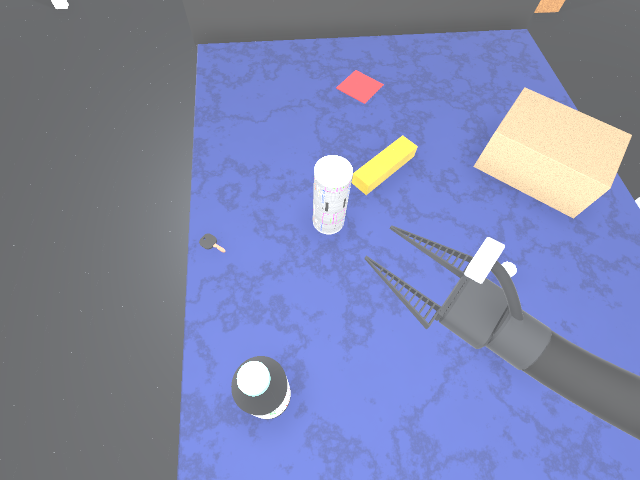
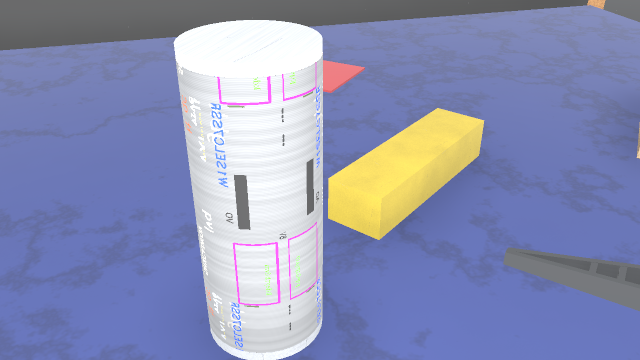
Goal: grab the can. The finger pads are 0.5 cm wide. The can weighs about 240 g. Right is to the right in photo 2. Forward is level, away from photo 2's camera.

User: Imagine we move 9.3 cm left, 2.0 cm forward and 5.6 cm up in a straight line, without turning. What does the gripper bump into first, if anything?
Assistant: The can
